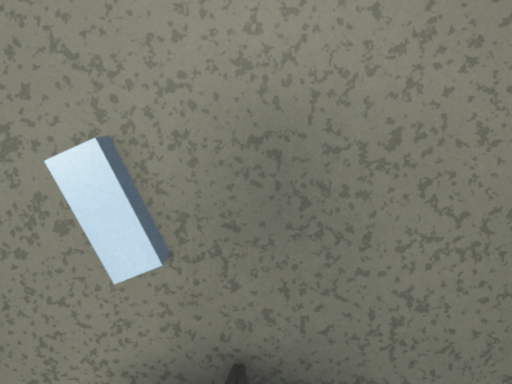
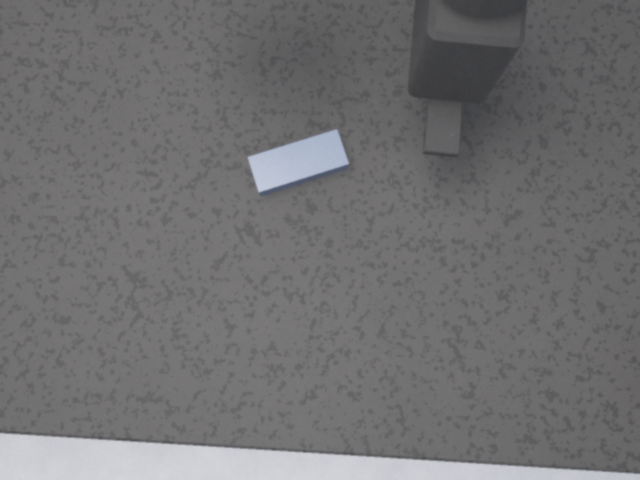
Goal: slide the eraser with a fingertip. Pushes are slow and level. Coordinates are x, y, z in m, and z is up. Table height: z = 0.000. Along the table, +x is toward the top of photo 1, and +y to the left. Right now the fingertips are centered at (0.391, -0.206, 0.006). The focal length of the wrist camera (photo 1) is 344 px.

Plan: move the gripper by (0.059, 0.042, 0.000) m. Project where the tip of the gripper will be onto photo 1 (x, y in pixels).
(129, 236)

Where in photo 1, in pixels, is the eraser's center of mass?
(111, 210)

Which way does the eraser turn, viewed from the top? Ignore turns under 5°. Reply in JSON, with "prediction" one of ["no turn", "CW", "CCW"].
{"prediction": "no turn"}
